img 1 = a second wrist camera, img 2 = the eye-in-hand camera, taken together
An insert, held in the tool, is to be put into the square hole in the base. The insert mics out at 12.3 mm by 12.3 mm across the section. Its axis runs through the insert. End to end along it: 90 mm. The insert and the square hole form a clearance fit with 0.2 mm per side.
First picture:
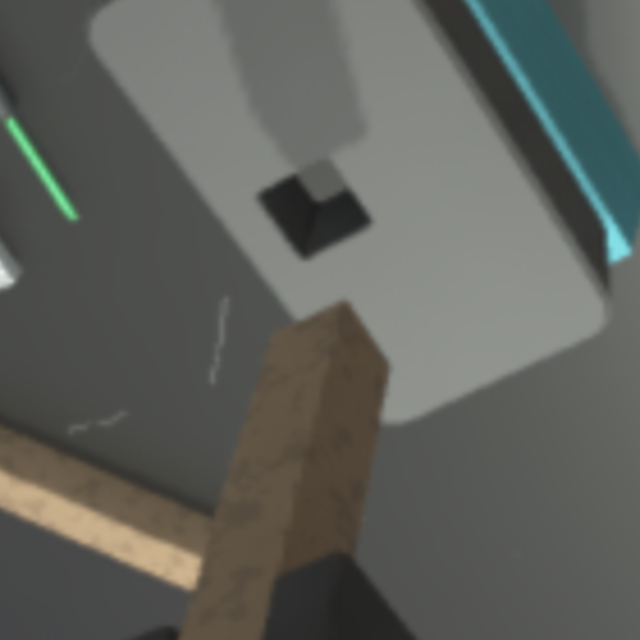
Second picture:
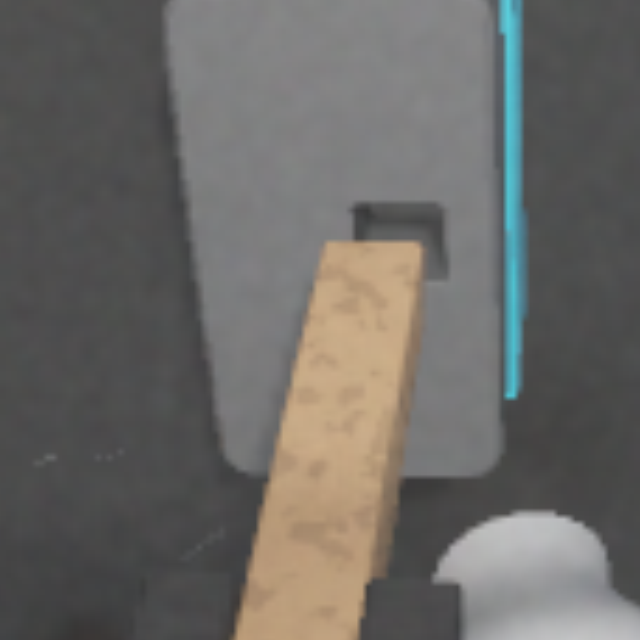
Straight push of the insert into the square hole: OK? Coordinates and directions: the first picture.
No. Shift the insert 7.0 mm left and 7.0 mm toward the camera. Then slide it straight in.
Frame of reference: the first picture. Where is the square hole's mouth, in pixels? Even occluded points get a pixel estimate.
(314, 209)
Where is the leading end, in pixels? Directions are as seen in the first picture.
(331, 351)
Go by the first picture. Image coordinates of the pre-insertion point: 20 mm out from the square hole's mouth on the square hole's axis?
(295, 278)
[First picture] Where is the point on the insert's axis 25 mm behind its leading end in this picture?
(304, 456)
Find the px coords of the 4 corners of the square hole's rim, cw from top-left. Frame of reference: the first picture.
(253, 195), (326, 155), (374, 223), (301, 261)
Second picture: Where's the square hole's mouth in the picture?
(399, 244)
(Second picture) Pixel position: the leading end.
(375, 282)
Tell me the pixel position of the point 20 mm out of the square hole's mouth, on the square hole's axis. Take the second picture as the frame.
(383, 326)
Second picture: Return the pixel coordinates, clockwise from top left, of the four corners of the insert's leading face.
(323, 240), (423, 243), (425, 323), (328, 320)
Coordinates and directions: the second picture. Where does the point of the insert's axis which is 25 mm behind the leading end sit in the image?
(350, 410)
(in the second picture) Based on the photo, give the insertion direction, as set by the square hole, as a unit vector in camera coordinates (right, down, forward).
[0.00, -0.69, 0.73]
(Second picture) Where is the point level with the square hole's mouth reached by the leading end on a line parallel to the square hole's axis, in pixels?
(395, 182)
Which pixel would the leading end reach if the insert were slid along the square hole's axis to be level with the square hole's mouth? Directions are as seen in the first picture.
(350, 261)
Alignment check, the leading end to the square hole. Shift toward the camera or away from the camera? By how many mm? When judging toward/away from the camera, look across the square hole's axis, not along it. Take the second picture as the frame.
9.7 mm away
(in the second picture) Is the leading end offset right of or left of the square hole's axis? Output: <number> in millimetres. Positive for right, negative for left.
-2.1
